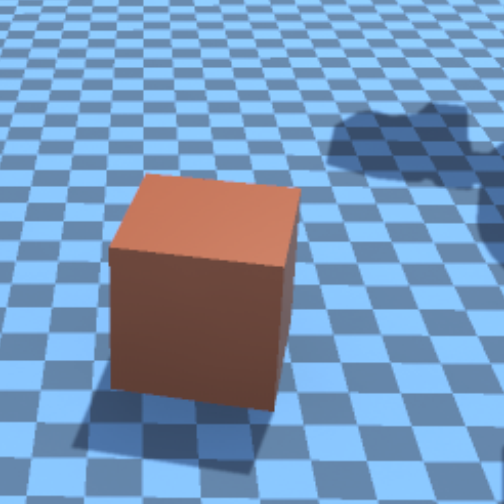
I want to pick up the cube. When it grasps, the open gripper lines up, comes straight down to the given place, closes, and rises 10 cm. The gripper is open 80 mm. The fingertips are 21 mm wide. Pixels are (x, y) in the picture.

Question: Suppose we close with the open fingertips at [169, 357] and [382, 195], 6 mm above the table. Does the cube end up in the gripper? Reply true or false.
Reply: false
